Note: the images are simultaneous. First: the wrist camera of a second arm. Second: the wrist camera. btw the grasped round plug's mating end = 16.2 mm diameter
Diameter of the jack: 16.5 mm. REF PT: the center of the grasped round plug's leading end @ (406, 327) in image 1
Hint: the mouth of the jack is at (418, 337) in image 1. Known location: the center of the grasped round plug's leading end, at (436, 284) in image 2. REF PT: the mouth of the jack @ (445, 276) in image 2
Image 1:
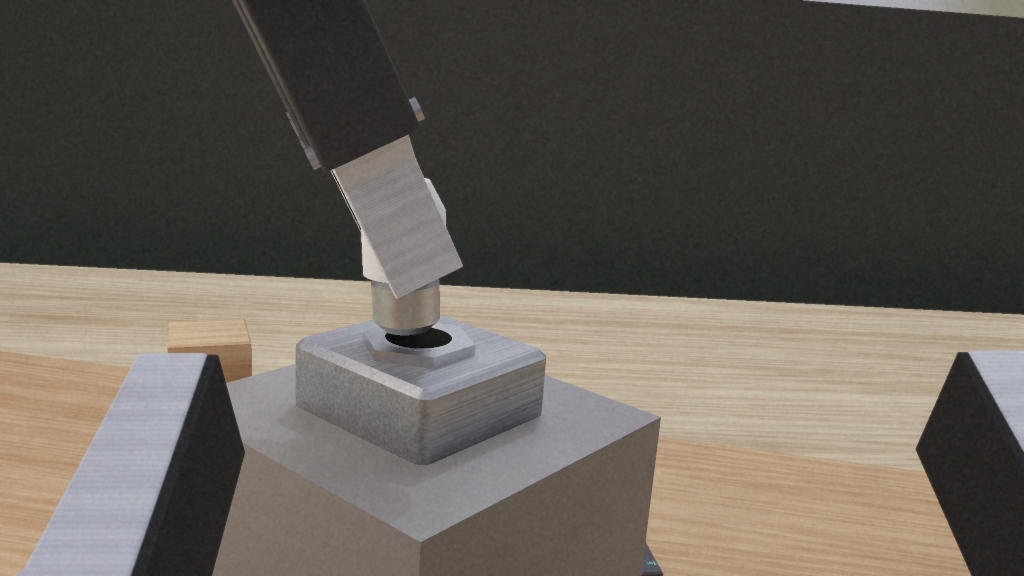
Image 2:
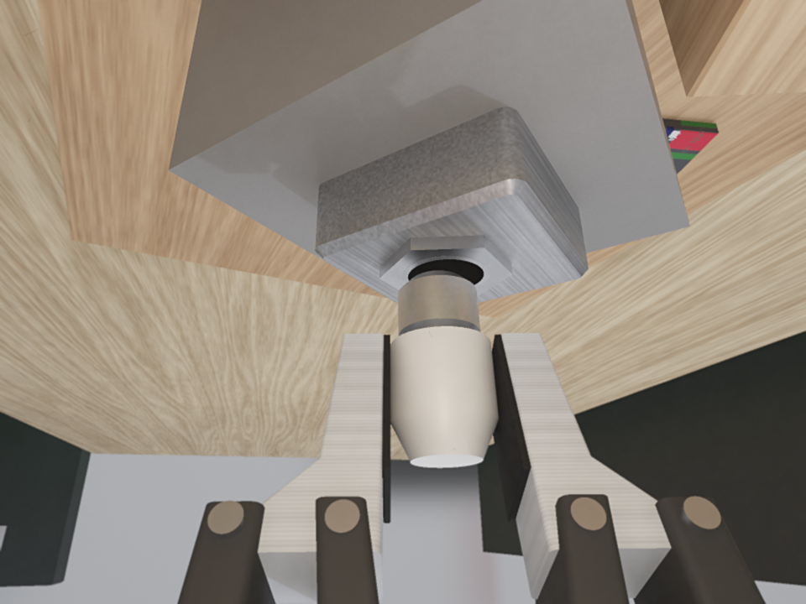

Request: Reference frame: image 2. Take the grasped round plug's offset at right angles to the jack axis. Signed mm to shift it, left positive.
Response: -2 mm
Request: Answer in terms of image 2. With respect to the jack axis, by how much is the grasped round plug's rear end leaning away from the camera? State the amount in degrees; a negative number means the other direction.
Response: -4
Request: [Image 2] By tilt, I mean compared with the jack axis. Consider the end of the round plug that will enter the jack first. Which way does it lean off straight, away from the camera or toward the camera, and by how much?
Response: Away from the camera, 4°
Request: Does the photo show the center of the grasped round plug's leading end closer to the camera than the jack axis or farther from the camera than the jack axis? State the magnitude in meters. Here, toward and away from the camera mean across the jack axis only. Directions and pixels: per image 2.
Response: closer, 0.004 m
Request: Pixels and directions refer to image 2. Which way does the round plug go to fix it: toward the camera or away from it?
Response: Away from the camera, 4 mm.
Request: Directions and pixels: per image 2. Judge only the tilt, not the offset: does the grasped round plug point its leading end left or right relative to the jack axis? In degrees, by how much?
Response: left, 1°
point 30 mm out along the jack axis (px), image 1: (424, 218)
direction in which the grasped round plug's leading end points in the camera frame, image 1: [-0.01, 0.96, 0.28]
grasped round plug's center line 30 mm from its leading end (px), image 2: (444, 428)
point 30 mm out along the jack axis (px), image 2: (452, 415)
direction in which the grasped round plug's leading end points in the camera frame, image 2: [-0.02, -0.89, 0.45]
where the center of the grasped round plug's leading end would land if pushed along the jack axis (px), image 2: (435, 269)
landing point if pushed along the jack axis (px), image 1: (406, 340)
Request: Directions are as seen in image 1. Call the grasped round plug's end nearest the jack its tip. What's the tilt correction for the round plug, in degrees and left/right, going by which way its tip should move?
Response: 4° left
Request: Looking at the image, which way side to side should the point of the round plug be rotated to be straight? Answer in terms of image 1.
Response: Left
